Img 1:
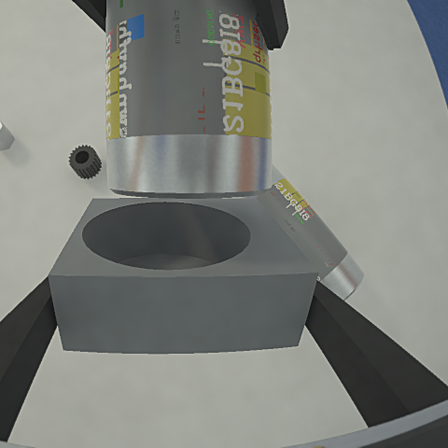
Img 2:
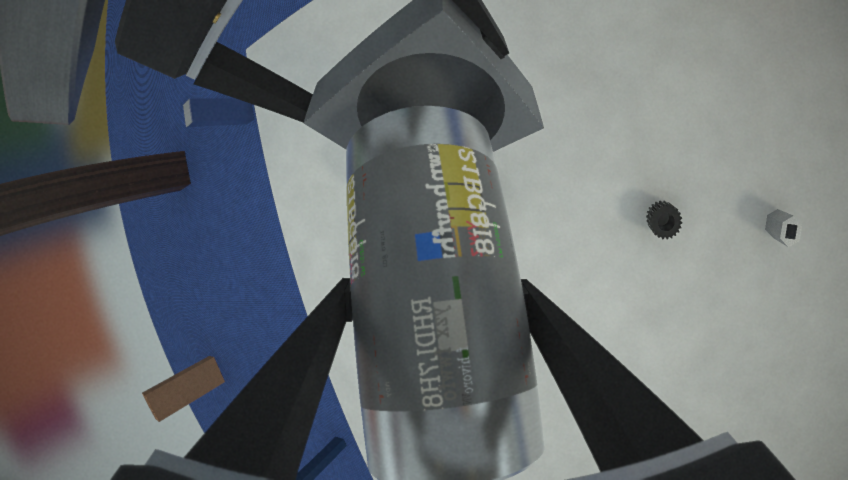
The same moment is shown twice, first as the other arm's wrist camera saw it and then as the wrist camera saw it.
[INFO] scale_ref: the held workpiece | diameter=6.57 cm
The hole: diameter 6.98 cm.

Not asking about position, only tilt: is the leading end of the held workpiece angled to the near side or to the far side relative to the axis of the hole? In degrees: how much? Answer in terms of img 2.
7° to the near side
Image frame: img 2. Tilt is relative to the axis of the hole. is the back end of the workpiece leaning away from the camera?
yes
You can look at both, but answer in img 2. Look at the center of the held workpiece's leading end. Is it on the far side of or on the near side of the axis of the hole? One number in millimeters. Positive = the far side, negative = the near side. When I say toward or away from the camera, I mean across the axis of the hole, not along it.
8
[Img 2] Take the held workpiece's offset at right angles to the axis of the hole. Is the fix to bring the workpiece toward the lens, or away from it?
Toward the lens, 8 mm.
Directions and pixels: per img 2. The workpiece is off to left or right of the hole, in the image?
Left
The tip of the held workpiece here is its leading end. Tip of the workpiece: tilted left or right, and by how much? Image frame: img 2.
Left by 8°
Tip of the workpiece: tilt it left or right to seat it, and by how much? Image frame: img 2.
Right by 8°
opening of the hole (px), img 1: (166, 228)
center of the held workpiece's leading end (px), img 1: (189, 189)
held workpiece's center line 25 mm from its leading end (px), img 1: (188, 127)
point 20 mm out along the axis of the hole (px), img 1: (166, 181)
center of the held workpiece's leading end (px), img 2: (418, 150)
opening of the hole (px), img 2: (430, 114)
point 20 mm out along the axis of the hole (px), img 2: (430, 145)
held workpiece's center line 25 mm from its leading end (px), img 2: (424, 198)
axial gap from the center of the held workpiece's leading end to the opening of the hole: 16 mm
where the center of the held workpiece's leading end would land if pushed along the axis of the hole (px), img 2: (418, 125)
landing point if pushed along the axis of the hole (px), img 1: (188, 226)
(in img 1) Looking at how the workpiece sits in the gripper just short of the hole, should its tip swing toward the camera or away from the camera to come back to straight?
Its tip should swing 11° away from the camera.
